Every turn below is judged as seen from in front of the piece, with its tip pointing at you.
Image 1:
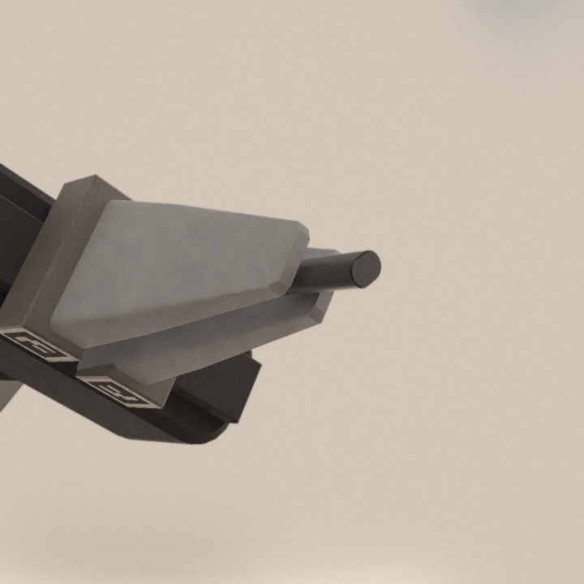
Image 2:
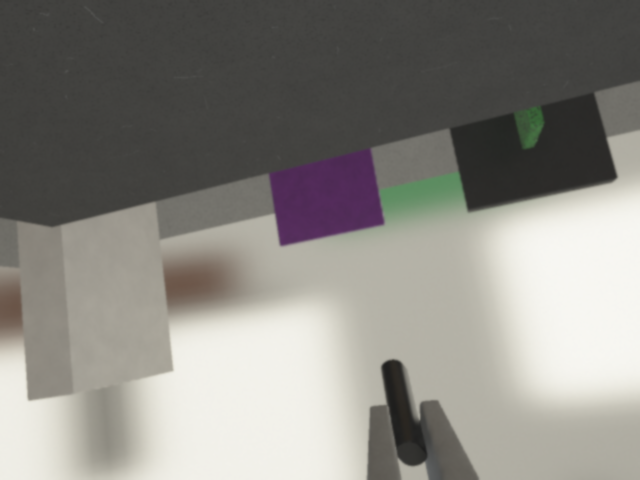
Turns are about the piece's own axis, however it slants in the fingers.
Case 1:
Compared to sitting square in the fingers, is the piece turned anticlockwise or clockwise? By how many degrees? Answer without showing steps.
Clockwise, 28 degrees
